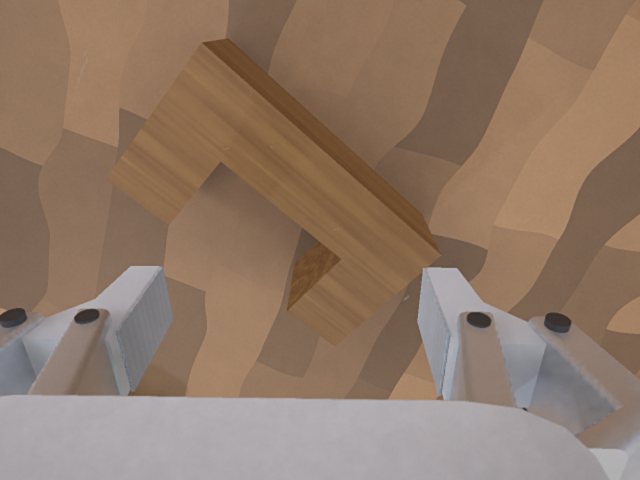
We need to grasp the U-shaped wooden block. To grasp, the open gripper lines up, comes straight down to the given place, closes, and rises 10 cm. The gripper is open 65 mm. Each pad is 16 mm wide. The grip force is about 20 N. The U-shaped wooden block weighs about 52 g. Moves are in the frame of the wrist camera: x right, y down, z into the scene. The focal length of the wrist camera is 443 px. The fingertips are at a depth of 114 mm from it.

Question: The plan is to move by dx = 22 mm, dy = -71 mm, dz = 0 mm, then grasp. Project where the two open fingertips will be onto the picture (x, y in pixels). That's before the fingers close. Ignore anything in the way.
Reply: (253, 20) and (505, 18)

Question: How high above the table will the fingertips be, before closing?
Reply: 18 mm

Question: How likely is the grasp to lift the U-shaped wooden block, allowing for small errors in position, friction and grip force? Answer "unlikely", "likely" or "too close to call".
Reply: unlikely
